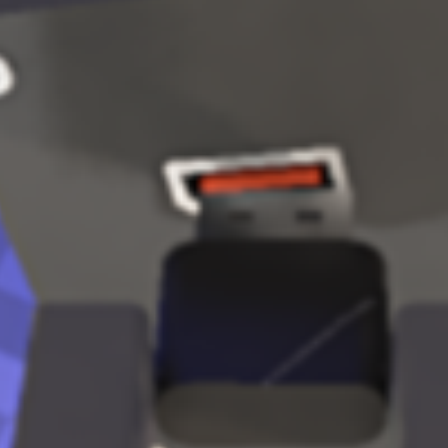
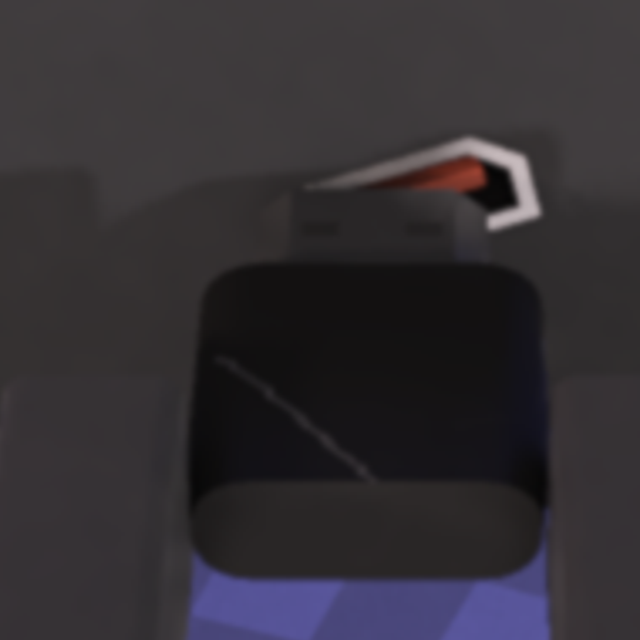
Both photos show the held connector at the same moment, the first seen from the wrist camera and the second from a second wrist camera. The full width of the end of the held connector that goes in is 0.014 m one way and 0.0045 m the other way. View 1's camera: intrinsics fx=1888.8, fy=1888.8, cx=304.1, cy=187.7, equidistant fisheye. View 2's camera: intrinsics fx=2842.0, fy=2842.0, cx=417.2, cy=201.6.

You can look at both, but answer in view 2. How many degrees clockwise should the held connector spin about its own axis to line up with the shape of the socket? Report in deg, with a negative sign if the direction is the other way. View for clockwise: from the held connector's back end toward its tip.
-13.5
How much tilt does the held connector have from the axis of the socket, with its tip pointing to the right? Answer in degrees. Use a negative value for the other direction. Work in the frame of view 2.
+9.7
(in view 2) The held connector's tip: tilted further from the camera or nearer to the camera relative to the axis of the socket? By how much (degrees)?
0.2° nearer
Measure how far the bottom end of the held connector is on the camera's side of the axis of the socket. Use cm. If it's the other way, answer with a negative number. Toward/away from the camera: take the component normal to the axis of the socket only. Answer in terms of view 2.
+0.12
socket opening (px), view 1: [259, 187]
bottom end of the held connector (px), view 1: [275, 207]
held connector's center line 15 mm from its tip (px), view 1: [273, 313]
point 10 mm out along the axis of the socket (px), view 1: [238, 257]
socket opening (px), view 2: [398, 208]
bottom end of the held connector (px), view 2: [373, 216]
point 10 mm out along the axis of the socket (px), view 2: [425, 303]
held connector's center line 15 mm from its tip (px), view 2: [370, 375]
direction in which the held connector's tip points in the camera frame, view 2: [0.00, -0.60, 0.80]
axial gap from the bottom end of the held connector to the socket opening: 0.17 cm
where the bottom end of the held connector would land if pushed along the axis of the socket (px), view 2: [369, 200]
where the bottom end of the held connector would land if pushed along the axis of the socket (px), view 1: [278, 195]
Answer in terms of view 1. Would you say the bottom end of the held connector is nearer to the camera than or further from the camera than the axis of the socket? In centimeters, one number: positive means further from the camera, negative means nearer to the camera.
+0.04
